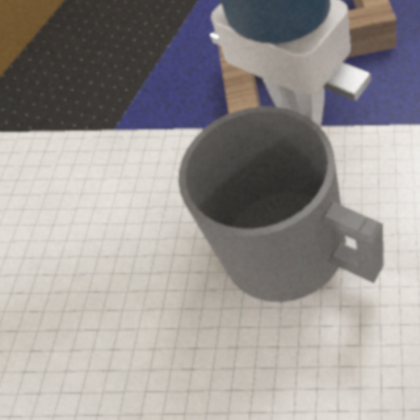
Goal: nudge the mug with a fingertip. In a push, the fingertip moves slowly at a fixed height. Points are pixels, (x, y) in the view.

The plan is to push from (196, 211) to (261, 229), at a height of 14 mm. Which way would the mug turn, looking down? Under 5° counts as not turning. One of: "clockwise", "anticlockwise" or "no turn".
no turn
